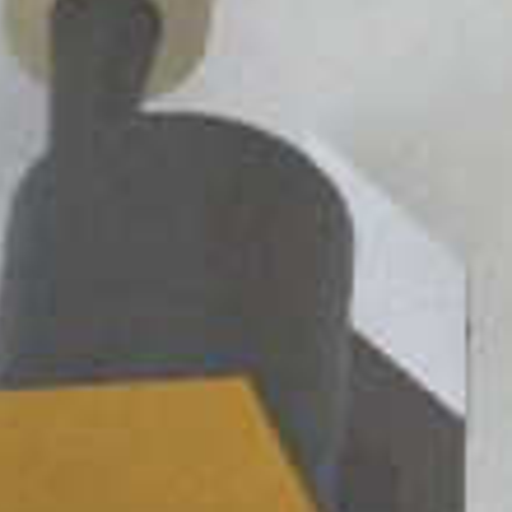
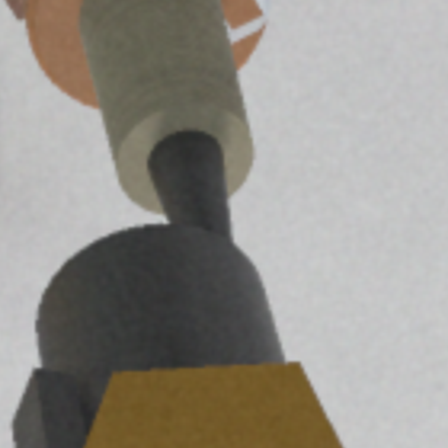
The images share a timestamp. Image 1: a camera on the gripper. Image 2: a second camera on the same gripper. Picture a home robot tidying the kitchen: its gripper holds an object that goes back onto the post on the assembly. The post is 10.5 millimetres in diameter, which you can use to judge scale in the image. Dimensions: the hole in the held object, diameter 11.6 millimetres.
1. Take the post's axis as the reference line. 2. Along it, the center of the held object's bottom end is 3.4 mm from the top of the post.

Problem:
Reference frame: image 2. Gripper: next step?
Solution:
Tilt the object's tail end 4.1° farther from the camera, pivoting on its leading end. Shift the object 4.5 mm right. Then slide it straight on.
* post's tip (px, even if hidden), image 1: (82, 182)
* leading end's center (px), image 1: (180, 236)
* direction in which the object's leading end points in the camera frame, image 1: [0.11, -0.85, 0.52]
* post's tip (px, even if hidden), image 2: (212, 269)
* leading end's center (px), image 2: (150, 316)
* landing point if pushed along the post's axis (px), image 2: (143, 280)
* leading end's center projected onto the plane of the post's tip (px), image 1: (186, 183)
